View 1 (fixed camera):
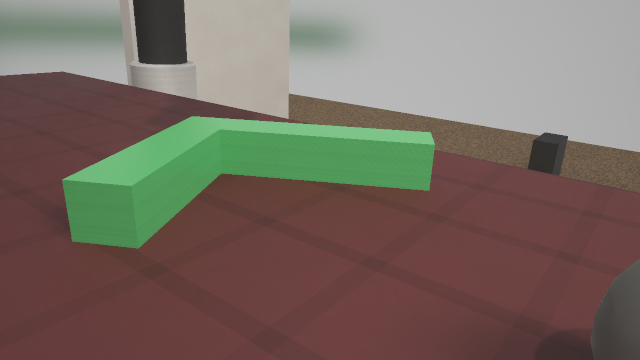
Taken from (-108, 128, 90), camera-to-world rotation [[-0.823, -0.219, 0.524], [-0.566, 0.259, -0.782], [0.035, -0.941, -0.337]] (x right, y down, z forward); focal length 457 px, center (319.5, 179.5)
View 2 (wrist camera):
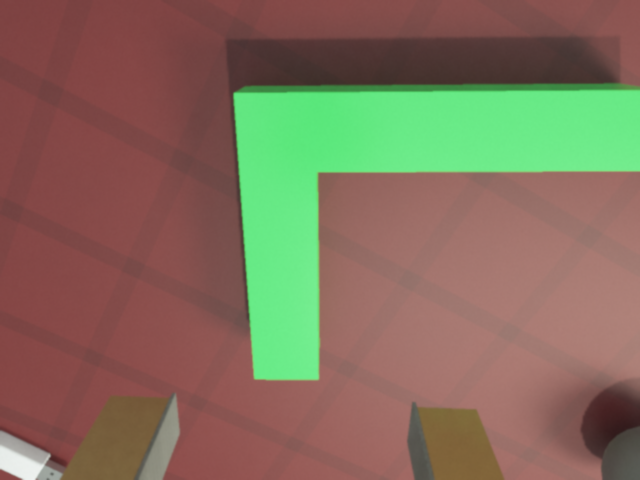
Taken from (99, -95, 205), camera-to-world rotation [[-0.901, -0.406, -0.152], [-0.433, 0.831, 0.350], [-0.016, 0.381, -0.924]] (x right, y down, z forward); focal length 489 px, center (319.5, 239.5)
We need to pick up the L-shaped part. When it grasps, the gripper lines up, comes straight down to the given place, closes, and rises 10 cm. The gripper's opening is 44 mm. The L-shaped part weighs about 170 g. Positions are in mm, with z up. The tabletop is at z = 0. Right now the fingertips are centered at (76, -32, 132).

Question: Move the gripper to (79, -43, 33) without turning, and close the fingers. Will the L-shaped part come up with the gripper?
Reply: No.

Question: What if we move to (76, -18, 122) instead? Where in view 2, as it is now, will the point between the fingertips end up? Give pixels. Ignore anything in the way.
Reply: (268, 431)

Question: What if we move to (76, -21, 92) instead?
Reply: (286, 340)
